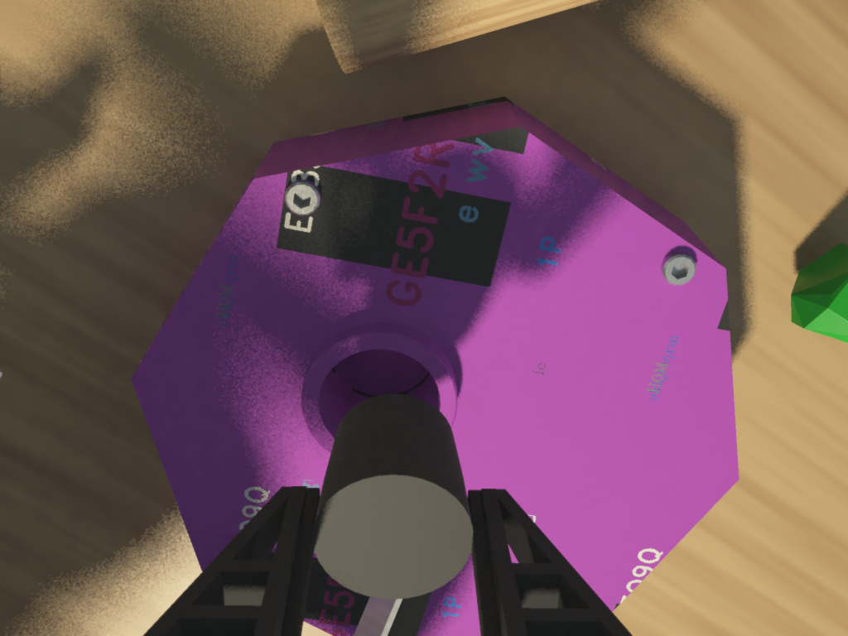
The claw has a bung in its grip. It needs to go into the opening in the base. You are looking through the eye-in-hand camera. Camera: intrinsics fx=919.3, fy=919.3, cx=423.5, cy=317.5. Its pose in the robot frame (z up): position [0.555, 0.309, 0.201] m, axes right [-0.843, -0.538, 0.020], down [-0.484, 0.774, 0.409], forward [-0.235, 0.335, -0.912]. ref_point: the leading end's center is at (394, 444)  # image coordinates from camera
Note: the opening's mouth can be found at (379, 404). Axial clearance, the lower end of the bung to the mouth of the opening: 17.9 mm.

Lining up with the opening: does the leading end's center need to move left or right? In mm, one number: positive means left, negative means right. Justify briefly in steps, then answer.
Leading end at (394, 444), opening at (379, 404)
Gap along the axis ≈ 17.9 mm
Pushed straight in, it lands at (395, 397)
Its miss has a component of 15.6 px right
Scale that way ≈ 4.85 px/mm
Offset = 15.6 / 4.85 = 3.2 mm
Answer: 3.2

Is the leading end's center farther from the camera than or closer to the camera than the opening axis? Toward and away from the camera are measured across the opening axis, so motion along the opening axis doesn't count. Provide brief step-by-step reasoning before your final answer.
Leading end at (394, 444), opening at (379, 404)
Gap along the axis ≈ 17.9 mm
Pushed straight in, it lands at (395, 397)
Its miss has a component of 6.8 px closer to the camera
Scale that way ≈ 4.25 px/mm
Offset = 6.8 / 4.25 = 1.6 mm
Answer: Closer

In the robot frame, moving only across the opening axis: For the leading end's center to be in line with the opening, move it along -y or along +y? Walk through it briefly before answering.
Move right ≈ -3.2 mm, along [-0.87, -0.50, 0.00]
Move farther from the camera ≈ 1.6 mm, along [-0.50, 0.87, 0.00]
y: -3.2 × -0.5 + 1.6 × 0.87 = 3.0 mm
Answer: +y

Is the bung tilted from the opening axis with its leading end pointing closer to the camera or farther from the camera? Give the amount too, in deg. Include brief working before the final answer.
If it were straight, the bung would be seen about 32° from end-on
It's seen about 36° from end-on
Its tail end leans 36 - 32 = 4° farther from the camera, so its leading end points closer to the camera
Answer: Closer, 4°

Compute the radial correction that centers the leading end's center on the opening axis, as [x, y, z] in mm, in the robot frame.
[2.0, 3.0, 0.0]

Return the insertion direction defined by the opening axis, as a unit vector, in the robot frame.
[0.00, 0.00, -1.00]

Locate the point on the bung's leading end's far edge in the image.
(392, 491)

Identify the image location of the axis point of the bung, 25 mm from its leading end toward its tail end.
(393, 533)

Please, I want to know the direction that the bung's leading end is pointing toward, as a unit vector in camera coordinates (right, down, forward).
[-0.02, -0.47, 0.88]

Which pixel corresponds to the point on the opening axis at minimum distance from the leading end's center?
(377, 451)

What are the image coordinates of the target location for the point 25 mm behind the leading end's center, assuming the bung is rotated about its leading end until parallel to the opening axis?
(393, 525)
